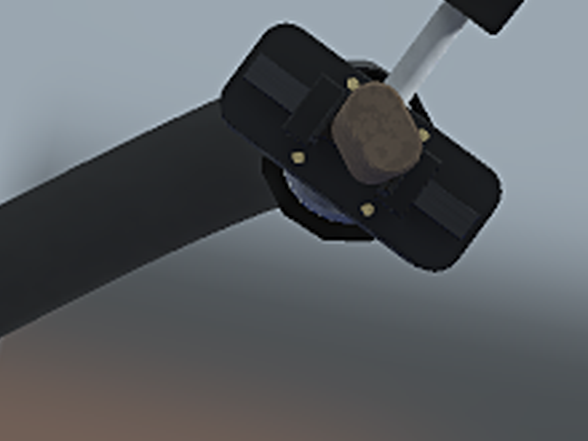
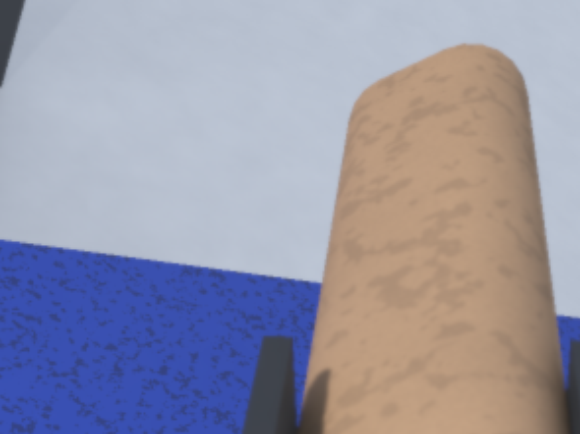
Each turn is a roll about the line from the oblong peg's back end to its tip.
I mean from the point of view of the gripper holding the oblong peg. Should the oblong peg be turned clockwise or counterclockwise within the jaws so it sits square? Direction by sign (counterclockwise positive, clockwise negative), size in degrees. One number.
-26
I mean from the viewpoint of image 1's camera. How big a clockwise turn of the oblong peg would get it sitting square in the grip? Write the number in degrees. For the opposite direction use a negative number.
-26
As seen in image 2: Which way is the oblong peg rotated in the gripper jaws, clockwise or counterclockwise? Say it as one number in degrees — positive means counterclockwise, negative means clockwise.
+26
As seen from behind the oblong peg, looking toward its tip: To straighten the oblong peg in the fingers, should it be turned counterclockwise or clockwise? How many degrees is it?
Clockwise, 26°
